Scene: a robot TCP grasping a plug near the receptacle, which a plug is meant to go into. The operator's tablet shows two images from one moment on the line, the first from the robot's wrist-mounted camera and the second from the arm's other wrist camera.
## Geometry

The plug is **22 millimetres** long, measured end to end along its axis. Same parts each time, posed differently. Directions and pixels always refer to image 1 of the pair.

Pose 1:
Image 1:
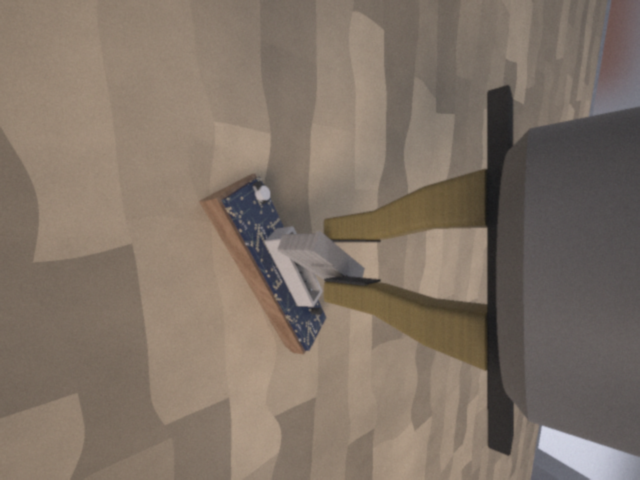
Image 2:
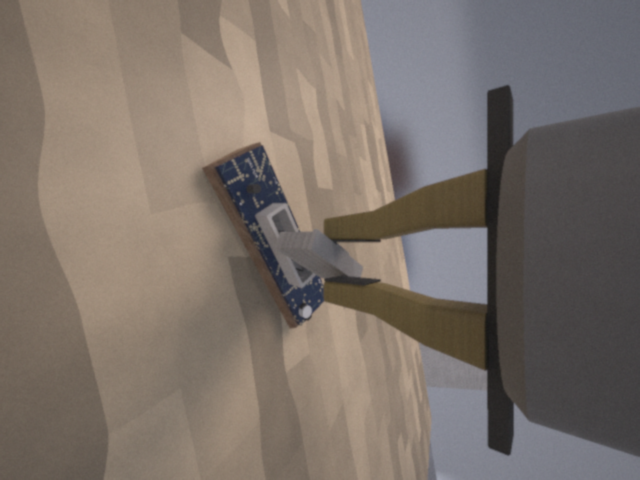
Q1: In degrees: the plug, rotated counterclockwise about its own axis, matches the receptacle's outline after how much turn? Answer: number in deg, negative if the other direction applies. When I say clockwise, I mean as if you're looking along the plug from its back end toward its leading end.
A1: -31
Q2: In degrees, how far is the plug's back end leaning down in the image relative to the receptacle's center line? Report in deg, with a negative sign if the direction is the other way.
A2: +5
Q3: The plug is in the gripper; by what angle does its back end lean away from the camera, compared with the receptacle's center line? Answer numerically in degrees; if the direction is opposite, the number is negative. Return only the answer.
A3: -7
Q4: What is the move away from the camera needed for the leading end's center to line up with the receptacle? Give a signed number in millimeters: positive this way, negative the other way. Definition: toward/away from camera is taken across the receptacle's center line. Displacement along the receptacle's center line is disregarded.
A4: +3.3

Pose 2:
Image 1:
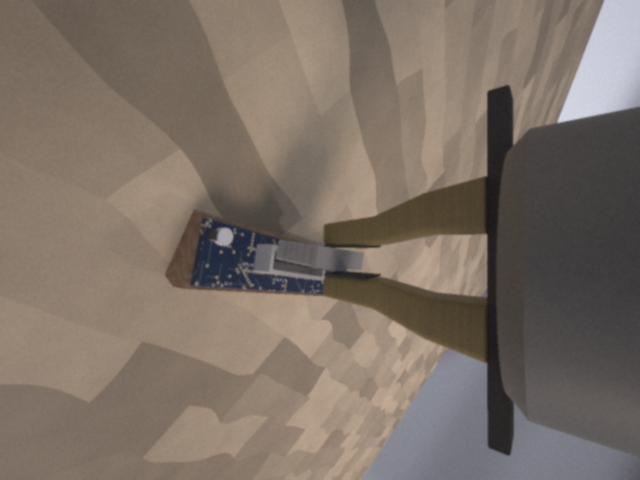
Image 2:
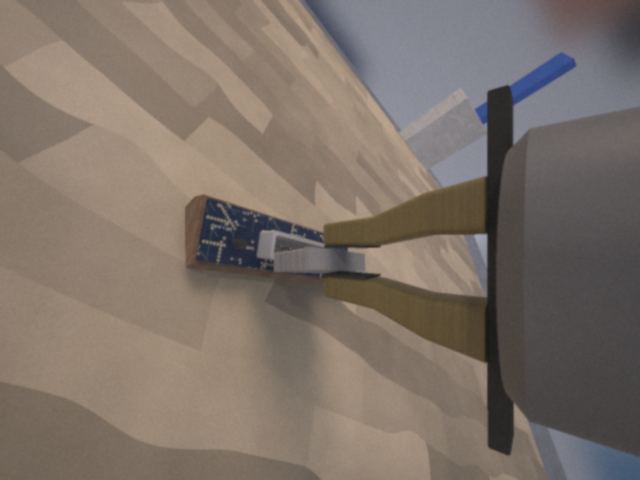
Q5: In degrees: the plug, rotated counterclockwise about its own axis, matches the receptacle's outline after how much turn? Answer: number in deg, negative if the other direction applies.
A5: -5
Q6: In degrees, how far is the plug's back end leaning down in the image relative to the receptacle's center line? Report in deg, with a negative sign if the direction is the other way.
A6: +7
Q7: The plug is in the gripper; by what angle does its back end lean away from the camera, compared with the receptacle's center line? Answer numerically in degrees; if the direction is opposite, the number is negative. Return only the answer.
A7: 0
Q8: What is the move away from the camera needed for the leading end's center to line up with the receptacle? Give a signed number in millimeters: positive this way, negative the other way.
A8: -0.8
